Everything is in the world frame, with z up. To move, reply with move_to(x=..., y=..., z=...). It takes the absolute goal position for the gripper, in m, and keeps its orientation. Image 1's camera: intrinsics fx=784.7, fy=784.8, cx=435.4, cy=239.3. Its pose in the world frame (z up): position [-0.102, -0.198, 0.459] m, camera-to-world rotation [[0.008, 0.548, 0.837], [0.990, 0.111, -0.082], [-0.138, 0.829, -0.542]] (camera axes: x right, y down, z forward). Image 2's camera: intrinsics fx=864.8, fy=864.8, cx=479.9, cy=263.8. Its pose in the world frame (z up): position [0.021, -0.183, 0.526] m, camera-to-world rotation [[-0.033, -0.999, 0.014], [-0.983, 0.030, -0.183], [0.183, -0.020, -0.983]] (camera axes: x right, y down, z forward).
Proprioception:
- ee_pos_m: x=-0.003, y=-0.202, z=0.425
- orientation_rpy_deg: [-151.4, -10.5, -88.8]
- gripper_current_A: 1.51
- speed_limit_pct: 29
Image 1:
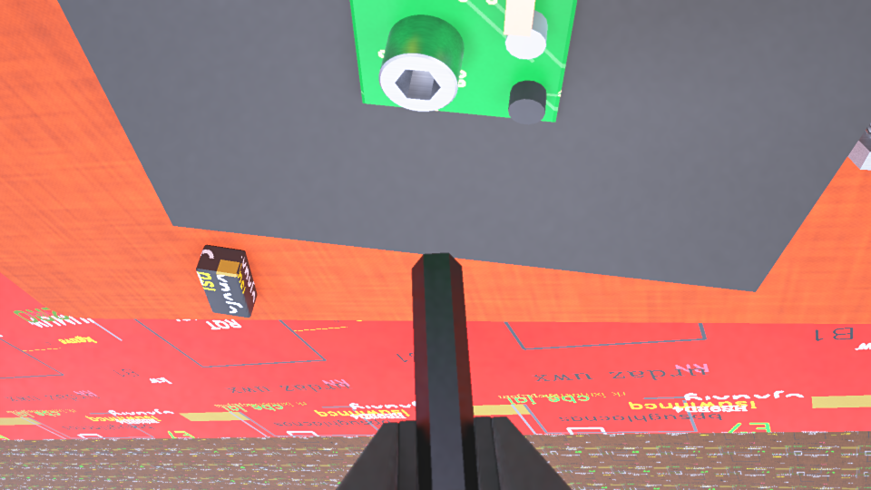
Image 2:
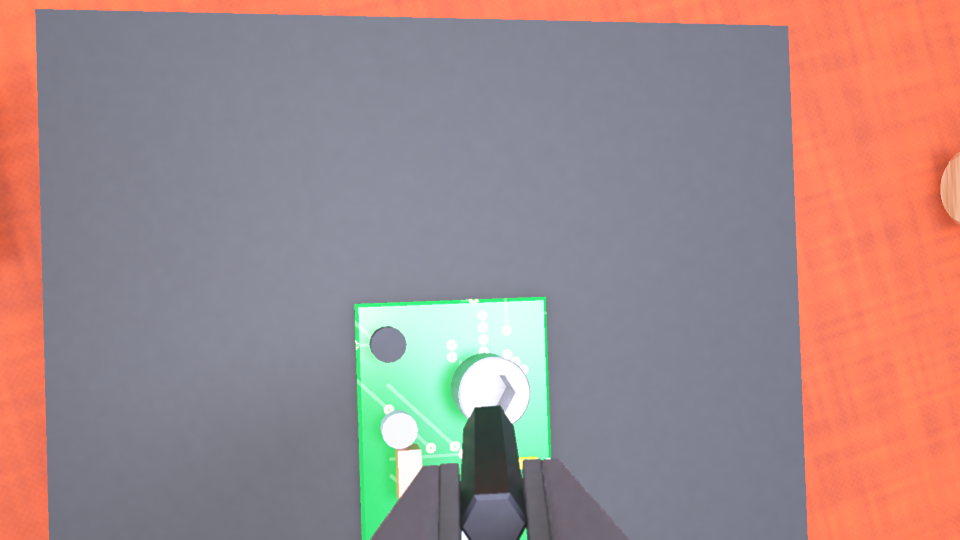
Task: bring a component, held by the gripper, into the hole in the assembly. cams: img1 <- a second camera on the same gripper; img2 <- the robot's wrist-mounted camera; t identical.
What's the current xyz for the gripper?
x=-0.003, y=-0.202, z=0.425
